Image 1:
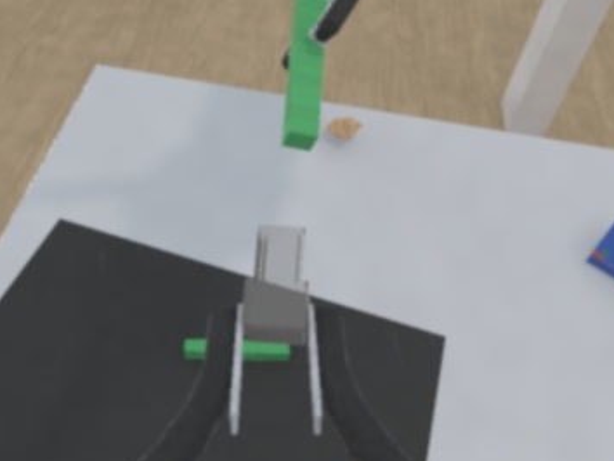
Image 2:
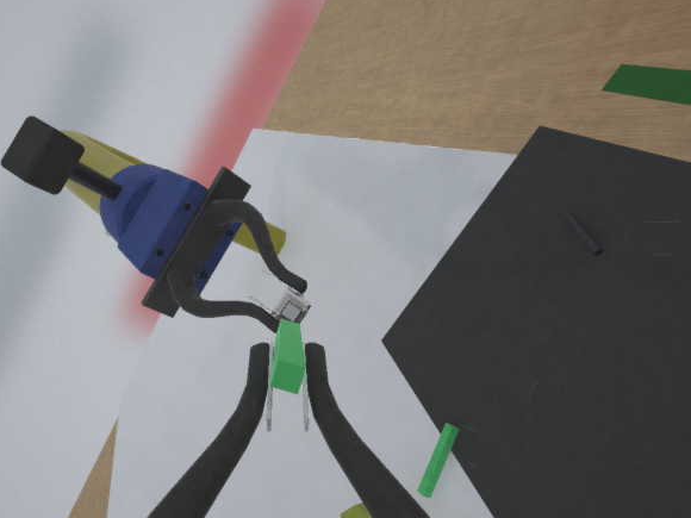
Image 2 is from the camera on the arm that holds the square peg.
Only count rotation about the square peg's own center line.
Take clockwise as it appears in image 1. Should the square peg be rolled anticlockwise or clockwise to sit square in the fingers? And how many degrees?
17° clockwise

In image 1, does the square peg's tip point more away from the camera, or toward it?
toward

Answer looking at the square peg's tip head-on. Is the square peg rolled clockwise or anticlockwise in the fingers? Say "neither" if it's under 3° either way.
anticlockwise

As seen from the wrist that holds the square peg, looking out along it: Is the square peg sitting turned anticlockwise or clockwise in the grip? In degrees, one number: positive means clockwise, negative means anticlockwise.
17
